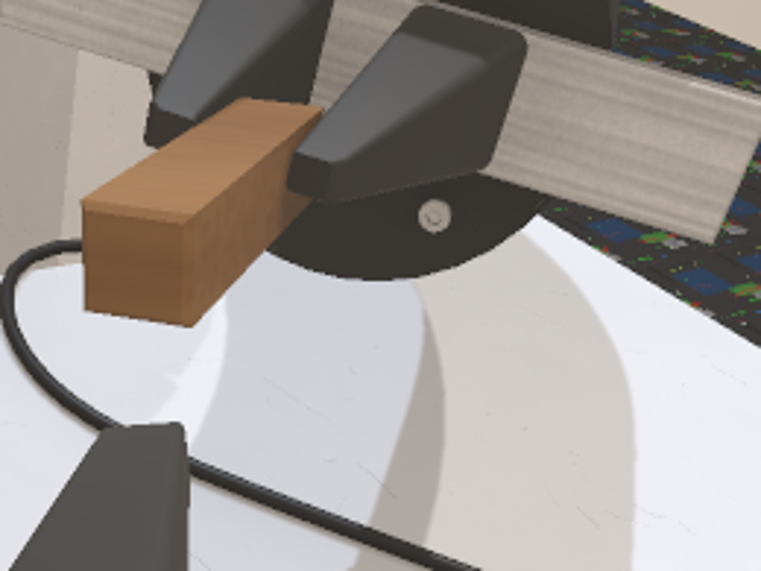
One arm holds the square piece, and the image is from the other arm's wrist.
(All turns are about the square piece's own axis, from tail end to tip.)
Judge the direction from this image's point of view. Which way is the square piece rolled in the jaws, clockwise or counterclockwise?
counterclockwise
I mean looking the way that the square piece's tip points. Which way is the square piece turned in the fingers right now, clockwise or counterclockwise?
clockwise
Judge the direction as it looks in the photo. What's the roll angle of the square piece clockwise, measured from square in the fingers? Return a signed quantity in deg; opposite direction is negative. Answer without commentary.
-10
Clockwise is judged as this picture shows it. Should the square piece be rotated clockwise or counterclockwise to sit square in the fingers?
clockwise
